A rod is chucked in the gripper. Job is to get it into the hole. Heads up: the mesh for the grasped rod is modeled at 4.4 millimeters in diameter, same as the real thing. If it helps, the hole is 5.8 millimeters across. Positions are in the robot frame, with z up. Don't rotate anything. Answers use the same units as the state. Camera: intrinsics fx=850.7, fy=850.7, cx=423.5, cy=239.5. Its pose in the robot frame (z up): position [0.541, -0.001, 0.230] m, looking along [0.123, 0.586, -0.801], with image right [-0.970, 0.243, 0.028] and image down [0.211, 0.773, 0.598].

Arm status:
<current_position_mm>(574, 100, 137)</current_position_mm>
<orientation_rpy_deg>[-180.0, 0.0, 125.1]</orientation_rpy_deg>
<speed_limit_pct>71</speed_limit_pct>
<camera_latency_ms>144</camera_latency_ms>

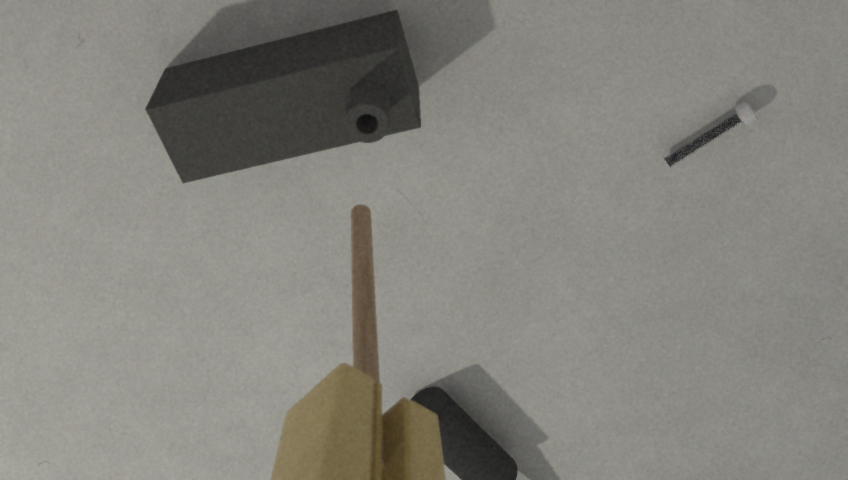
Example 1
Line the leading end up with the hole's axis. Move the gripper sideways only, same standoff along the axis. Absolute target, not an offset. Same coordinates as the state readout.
(573, 100, 137)

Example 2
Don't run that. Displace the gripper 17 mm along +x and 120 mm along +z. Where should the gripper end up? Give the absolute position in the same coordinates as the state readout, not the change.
(591, 100, 257)
